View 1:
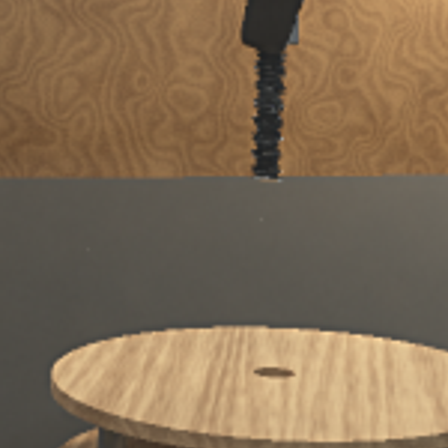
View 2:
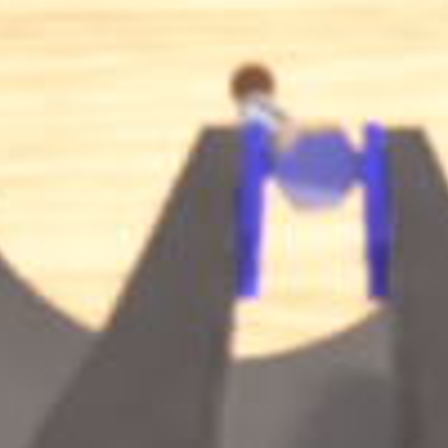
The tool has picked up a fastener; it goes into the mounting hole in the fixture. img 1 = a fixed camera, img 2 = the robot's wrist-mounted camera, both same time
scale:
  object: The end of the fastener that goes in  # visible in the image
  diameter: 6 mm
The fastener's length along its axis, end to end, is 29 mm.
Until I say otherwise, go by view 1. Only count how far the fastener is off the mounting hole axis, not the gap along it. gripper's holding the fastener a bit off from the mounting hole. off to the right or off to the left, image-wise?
to the left
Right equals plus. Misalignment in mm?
-3 mm
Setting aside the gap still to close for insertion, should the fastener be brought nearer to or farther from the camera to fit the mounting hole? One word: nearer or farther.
farther
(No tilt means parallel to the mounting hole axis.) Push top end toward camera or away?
toward
